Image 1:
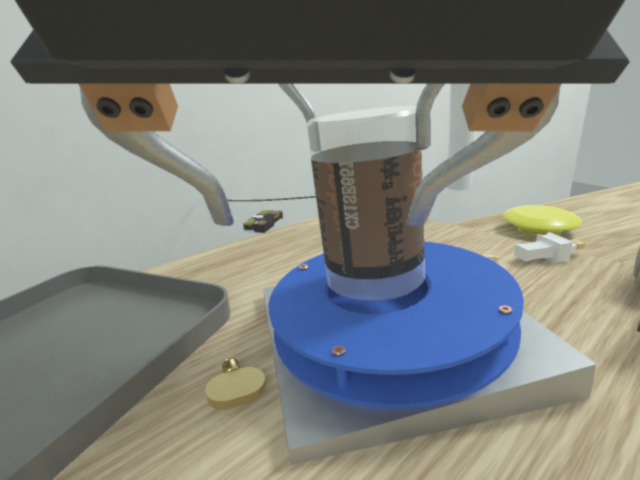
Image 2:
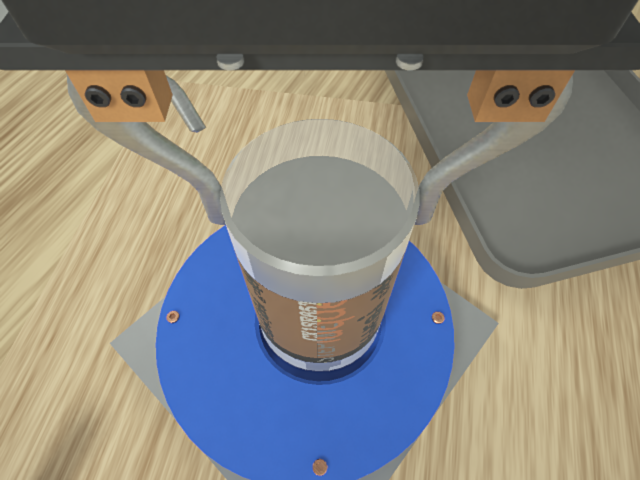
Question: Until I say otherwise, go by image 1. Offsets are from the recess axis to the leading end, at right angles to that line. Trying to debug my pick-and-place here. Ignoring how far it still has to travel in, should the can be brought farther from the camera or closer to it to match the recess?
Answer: Farther

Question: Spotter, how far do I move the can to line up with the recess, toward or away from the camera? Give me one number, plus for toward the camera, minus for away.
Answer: -1.1 mm
